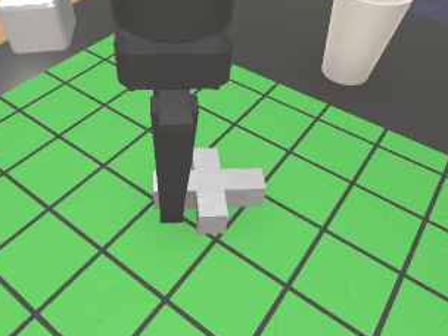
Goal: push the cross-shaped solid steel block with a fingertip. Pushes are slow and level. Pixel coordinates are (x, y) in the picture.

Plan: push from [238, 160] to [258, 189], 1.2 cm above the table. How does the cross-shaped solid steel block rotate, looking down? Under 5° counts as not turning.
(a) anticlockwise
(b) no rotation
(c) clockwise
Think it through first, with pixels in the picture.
In the picture, it goes mostly down.
The center of mass is at [207, 188].
The push's line passes right of the center of mass.
Pushing down, right of the center of mass, turns it clockwise.
Answer: c
